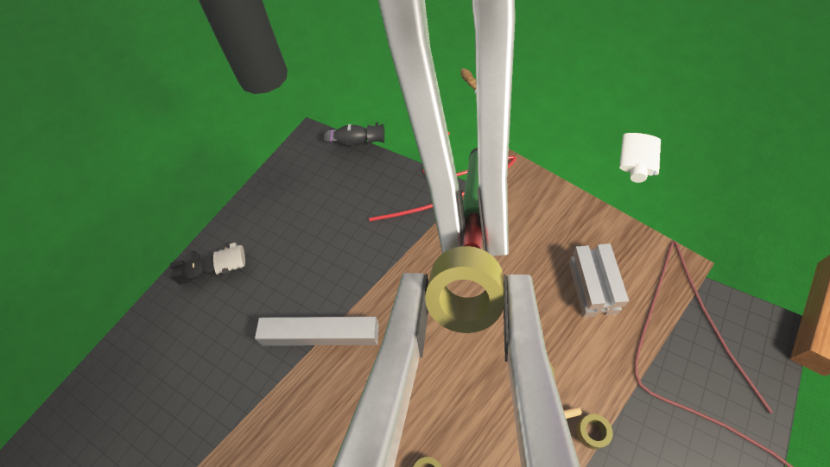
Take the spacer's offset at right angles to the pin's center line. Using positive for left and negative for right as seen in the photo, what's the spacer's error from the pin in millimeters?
+0.9 mm

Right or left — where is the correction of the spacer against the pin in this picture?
Right

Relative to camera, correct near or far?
Near
